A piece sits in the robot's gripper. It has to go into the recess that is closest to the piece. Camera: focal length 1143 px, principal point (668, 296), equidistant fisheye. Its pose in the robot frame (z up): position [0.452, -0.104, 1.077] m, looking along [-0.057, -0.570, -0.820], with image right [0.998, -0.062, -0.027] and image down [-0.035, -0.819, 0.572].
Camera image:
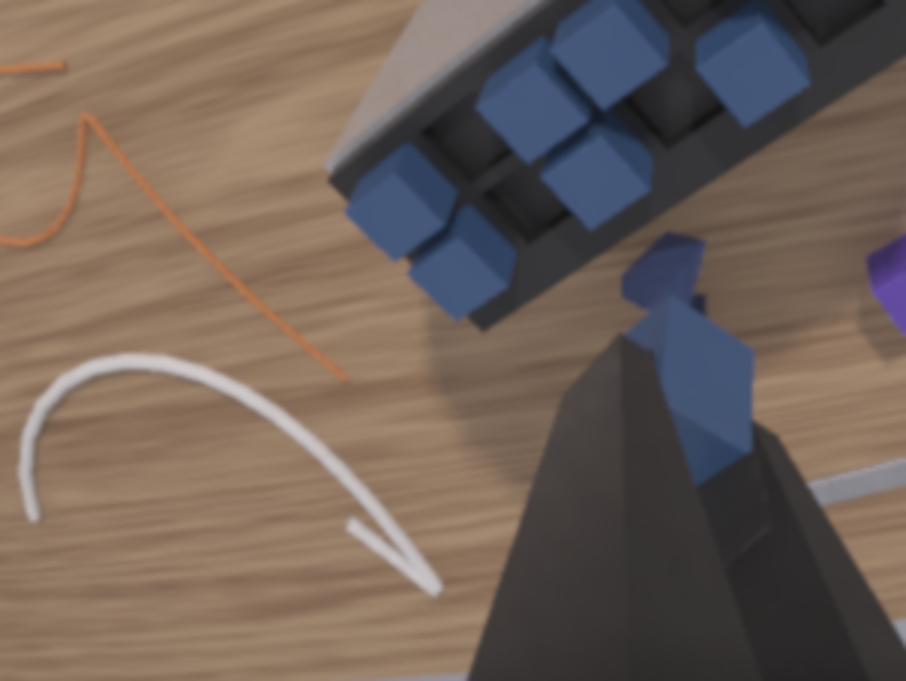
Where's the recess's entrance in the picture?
(673, 101)

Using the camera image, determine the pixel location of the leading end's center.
(678, 349)

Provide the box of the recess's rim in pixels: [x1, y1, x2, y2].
[618, 50, 729, 150]

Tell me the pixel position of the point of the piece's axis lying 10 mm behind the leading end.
(673, 395)

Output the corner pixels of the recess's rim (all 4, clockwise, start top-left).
(618, 95), (681, 50), (729, 108), (666, 150)

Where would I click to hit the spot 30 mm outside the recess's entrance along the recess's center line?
(670, 164)

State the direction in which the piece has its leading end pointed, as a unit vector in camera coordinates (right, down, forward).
[0.08, -0.68, 0.73]

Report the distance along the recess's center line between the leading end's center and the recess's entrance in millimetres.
90.2 mm

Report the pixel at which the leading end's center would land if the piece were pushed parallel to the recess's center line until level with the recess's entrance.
(686, 105)

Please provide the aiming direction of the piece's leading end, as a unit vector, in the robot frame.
[0.06, 0.13, -0.99]

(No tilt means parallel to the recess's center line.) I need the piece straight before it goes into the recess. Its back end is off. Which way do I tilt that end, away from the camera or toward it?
Toward the camera.

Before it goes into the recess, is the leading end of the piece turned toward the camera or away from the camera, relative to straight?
toward

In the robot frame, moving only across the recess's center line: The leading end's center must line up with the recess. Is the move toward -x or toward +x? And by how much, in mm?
2.7 mm -x

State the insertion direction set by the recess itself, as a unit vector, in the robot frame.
[0.00, 0.00, -1.00]

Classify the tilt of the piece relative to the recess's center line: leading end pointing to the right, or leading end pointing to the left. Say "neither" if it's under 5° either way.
neither

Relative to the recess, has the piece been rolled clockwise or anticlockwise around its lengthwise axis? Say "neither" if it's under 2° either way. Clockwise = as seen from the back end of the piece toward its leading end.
anticlockwise

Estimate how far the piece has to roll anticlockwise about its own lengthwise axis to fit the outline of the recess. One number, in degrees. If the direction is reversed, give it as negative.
-12

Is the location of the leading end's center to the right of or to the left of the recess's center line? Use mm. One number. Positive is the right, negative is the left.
2.8

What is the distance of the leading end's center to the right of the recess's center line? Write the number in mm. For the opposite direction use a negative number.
2.8

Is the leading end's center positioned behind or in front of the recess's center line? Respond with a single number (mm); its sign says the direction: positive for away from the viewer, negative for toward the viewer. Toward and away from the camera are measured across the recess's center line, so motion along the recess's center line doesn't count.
0.8

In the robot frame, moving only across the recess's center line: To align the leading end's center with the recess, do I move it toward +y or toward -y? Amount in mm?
1.0 mm +y

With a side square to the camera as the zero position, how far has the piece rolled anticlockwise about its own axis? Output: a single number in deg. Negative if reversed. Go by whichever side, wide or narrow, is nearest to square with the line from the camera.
-36
